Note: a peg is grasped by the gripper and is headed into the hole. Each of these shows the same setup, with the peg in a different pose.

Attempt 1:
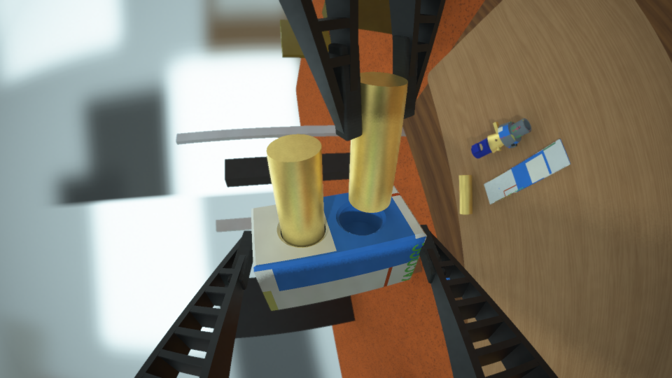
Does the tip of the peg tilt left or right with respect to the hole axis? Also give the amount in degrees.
0.0°

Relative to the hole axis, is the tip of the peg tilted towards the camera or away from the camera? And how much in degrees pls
0.0°

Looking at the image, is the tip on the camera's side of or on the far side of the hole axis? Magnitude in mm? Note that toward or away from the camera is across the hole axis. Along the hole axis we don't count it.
5.0 mm to the far side
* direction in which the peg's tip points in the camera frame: [0.00, 0.78, 0.63]

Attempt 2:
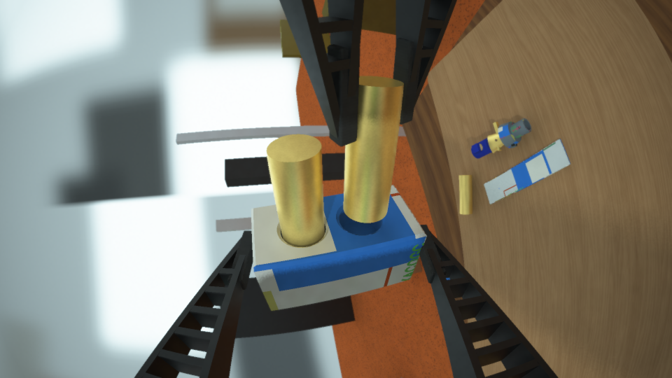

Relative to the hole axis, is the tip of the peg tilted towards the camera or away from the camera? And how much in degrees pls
4.7° towards

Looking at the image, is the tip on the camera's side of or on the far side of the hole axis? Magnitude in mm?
1.7 mm to the camera's side
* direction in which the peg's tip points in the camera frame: [-0.01, 0.83, 0.56]

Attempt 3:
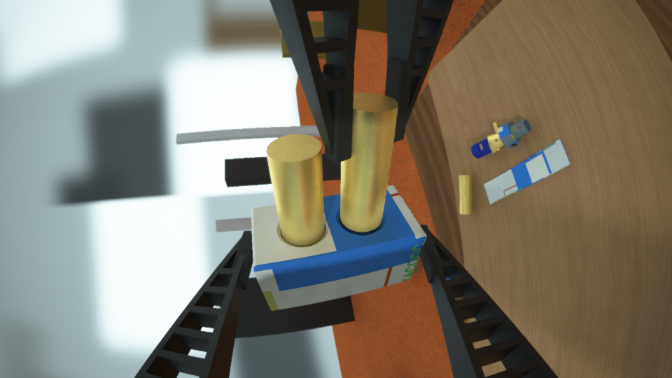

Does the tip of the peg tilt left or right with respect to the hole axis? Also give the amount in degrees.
0.0°

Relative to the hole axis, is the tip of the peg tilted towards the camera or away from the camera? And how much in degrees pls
0.0°

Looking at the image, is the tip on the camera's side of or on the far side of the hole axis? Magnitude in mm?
0.0 mm
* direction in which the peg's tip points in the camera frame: [0.00, 0.78, 0.63]

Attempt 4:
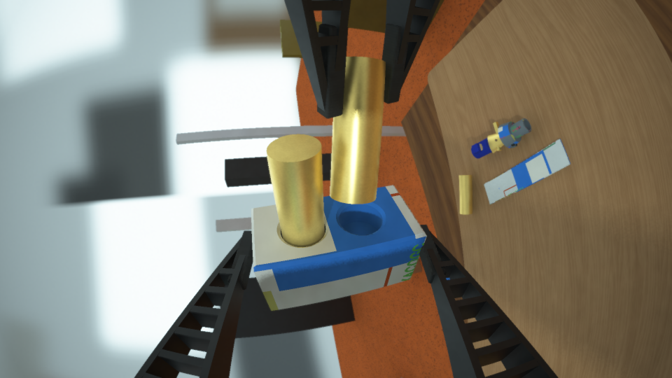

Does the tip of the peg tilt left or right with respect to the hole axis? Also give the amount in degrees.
0.2° left

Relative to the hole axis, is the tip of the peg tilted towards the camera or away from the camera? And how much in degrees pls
21.9° towards

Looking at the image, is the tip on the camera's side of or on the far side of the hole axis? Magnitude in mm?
2.6 mm to the camera's side
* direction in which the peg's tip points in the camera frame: [-0.05, 0.95, 0.30]

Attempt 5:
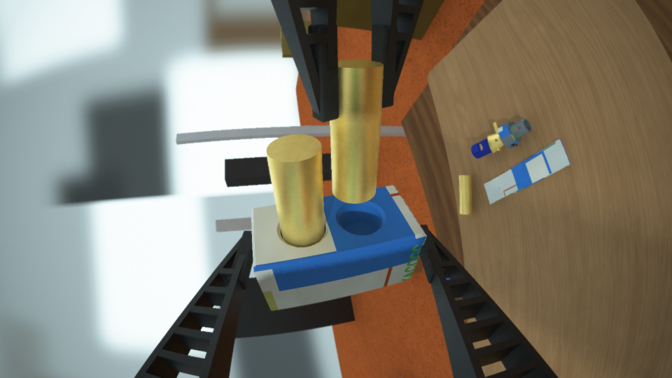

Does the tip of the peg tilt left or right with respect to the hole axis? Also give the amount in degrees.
1.5° right

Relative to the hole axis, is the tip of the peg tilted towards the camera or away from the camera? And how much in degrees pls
3.0° towards

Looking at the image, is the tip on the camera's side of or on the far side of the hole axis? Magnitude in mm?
4.4 mm to the far side
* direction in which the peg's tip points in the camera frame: [0.02, 0.81, 0.59]
